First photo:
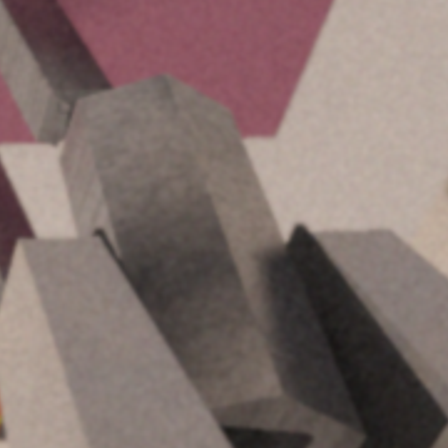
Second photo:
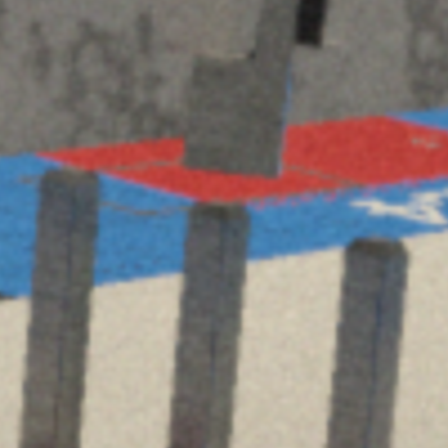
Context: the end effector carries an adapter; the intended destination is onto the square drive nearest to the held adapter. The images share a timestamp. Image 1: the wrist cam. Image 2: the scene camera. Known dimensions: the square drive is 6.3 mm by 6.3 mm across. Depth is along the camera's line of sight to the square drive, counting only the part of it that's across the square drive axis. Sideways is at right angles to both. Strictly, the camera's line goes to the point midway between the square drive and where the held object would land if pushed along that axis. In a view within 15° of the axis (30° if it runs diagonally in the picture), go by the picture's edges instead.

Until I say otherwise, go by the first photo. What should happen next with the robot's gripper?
Tilt the adapter's rear end 10° right, pivoting on its leading end. Move the adapter 0.41 cm left and 0.10 cm away from the camera. Then push it straight on.
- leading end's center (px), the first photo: (140, 132)
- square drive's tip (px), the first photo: (81, 126)
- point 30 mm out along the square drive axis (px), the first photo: (231, 386)
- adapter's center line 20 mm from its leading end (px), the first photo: (199, 314)
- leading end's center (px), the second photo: (230, 173)
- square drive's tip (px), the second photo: (220, 203)
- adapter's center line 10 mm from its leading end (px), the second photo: (239, 98)
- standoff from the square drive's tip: 0.49 cm
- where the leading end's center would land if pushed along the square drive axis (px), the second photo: (227, 209)
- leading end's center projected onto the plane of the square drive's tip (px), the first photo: (119, 99)
